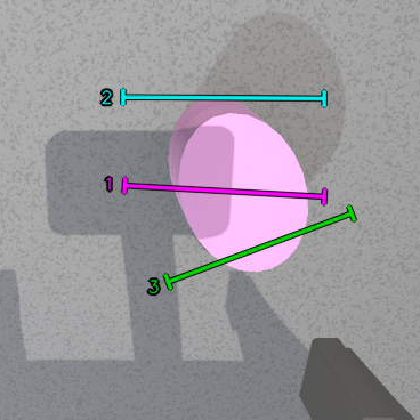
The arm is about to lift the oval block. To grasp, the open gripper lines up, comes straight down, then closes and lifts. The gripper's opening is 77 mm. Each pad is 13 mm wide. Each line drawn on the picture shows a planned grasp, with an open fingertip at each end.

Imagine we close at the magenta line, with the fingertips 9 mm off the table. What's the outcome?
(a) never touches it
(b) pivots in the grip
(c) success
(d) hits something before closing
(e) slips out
c
